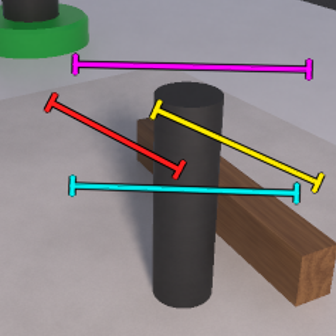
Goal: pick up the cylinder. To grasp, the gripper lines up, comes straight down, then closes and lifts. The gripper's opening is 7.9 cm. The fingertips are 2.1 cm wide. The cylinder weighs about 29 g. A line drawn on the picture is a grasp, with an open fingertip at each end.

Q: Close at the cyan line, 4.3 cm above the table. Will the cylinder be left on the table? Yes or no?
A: No
